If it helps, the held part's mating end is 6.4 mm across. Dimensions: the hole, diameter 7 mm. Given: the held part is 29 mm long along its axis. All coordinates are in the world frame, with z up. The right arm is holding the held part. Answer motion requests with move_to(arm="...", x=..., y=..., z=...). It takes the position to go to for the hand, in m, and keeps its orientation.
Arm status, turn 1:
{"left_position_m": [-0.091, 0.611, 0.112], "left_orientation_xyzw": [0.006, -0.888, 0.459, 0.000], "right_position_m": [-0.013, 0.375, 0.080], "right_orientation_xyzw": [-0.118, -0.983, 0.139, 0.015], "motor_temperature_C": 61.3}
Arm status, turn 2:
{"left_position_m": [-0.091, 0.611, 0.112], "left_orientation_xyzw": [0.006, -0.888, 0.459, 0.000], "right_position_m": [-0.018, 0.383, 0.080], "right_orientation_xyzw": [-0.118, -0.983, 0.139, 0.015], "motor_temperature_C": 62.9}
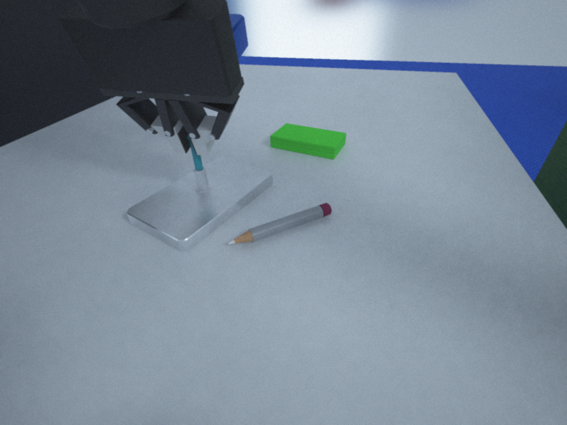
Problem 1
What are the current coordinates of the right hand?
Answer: [-0.018, 0.383, 0.080]
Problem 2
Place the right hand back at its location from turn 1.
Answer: move_to(arm="right", x=-0.013, y=0.375, z=0.080)
